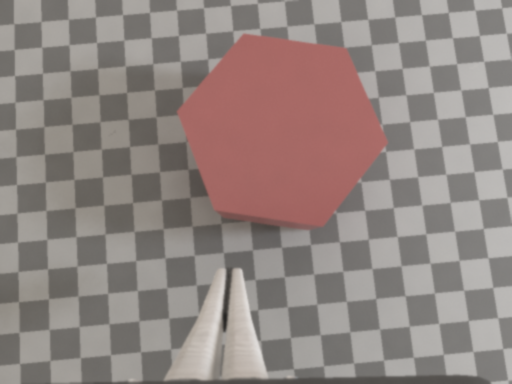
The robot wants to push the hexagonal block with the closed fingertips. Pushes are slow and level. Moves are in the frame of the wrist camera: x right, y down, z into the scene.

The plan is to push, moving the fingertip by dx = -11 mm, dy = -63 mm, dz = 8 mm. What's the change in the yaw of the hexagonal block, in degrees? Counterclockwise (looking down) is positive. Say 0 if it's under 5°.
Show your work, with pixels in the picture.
The push goes from (229, 276) to (204, 115).
In the picture, it goes mostly up.
The center of mass is at (278, 141). Projected to the push's height, it's at (281, 130).
The push's line passes left of the center of mass.
Pushing up, left of the center of mass, turns it clockwise.
Answer: -38

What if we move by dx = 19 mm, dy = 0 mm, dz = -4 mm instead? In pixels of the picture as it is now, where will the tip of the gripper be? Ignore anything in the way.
(279, 278)
